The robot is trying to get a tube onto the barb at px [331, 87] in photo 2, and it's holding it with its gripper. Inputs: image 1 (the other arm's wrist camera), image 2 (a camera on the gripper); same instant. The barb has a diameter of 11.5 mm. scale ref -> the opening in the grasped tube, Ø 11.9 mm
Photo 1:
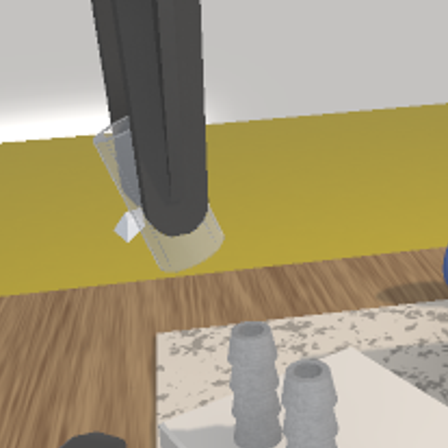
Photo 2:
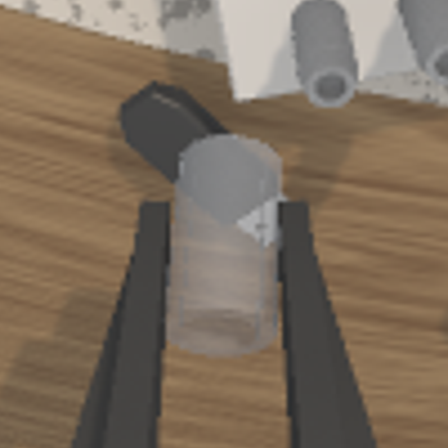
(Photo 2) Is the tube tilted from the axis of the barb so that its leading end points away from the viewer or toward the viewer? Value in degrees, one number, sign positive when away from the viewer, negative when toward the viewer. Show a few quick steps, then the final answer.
If it were straight, the tube would be seen about 34° from end-on
It's seen about 54° from end-on
Its rear end leans 54 - 34 = 20° away from the viewer, so its leading end points toward the viewer
Final answer: -20

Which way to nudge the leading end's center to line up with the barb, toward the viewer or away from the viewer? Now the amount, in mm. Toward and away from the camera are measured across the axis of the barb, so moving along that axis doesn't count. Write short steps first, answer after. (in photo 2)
Photo 2: leading end at [230, 162], barb at [331, 87]
Photo 1: leading end at [191, 251], barb at [250, 330]
Let g be the gap along the axis, d the offset away from photo 2's camera, and s the offset to the right in photo 2
s ≈ -18.5 mm
In photo 2 it looks 10.2 mm out along the axis: 0.51 g + 0.86 d + 0.08 s = 10.2
In photo 1 it looks 19.0 mm out along the axis: 0.89 g - 0.2 d - 0.42 s = 19.0
Solving: g = 13.8 mm, d = 5.4 mm
Final answer: toward, 5.4 mm

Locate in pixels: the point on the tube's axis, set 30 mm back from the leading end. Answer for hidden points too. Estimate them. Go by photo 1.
[135, 140]

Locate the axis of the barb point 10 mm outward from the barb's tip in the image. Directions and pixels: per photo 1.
[248, 288]

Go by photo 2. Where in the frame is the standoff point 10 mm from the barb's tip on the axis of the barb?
[336, 115]

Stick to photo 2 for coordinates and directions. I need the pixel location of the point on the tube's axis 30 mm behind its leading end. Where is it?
[220, 311]

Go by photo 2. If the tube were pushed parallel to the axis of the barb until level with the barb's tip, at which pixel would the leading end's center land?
[230, 121]

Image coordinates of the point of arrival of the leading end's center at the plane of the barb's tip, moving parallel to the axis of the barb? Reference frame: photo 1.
[196, 305]

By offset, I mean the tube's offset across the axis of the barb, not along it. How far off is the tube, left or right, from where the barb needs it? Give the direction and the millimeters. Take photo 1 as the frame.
12.1 mm left

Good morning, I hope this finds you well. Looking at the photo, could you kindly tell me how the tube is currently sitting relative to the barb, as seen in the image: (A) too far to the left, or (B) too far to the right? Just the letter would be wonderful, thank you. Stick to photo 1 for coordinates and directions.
A
